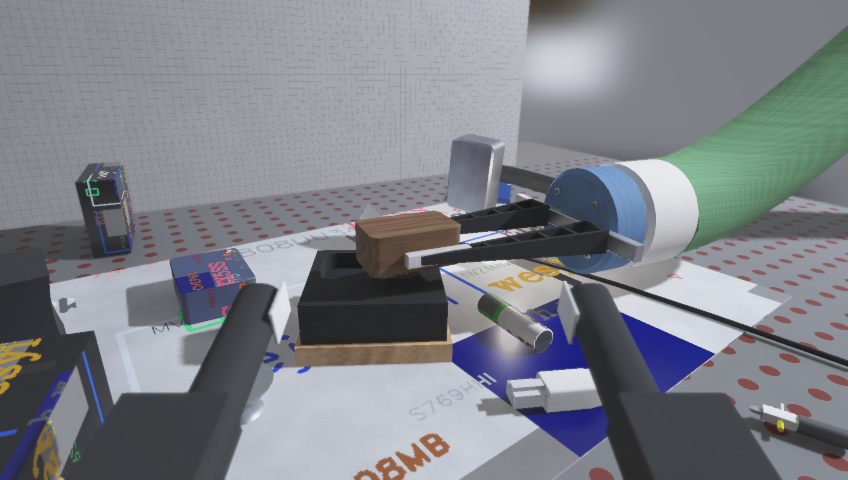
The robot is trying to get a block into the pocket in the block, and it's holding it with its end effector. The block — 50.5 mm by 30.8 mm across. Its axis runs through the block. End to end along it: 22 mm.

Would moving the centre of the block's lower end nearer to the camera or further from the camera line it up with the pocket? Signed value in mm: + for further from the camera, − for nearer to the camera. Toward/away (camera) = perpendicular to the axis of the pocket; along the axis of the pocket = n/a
21.8
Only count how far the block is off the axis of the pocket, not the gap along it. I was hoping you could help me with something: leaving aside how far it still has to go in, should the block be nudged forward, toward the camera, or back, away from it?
back
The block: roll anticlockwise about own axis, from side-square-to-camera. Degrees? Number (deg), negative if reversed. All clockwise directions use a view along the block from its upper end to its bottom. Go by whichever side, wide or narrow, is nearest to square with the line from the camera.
24
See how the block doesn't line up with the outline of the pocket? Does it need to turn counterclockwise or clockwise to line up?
clockwise
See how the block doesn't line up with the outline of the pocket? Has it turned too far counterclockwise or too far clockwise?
counterclockwise
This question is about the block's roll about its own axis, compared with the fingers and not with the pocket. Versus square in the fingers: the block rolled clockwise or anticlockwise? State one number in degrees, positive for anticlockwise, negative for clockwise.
1
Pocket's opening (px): [370, 264]
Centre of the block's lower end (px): [407, 260]
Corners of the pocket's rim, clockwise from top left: [325, 253], [417, 252], [421, 277], [317, 279]
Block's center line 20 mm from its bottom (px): [407, 225]
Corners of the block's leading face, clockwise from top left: [354, 257], [436, 244], [461, 263], [373, 279]
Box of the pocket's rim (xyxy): [317, 252, 421, 279]
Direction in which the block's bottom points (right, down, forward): [-0.02, 0.94, 0.35]
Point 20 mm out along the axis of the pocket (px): [369, 233]
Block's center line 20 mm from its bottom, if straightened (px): [407, 225]
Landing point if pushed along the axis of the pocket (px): [407, 280]
